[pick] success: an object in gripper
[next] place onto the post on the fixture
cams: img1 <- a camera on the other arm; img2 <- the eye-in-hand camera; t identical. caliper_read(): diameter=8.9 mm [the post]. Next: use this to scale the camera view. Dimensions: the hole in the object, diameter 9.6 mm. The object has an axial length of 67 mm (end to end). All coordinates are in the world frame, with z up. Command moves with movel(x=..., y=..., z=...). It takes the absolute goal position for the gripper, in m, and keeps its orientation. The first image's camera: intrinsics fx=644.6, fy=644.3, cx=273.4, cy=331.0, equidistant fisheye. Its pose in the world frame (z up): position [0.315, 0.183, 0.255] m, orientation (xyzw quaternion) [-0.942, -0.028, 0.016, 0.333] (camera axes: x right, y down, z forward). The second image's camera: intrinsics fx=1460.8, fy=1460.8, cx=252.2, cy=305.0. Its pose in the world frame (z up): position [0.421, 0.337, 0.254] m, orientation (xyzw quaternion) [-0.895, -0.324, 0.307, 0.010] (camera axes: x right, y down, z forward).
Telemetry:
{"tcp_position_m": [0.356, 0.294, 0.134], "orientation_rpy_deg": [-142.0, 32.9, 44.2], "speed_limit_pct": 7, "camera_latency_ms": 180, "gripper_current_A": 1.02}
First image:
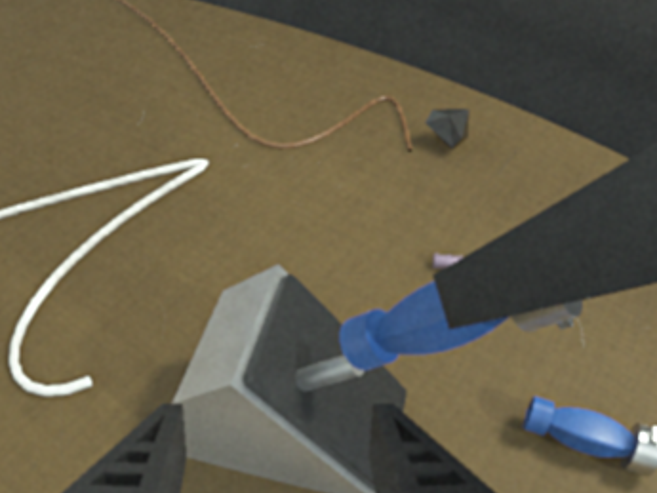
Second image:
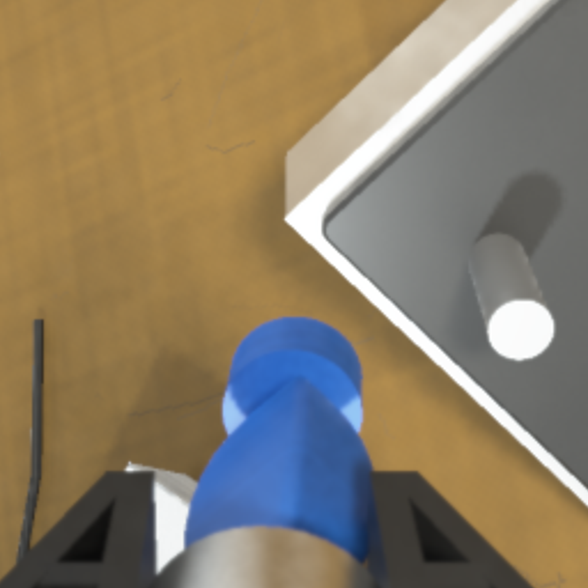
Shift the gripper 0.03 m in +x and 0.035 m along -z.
movel(x=0.386, y=0.294, z=0.099)
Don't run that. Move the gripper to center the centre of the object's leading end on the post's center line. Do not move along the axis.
movel(x=0.377, y=0.309, z=0.116)
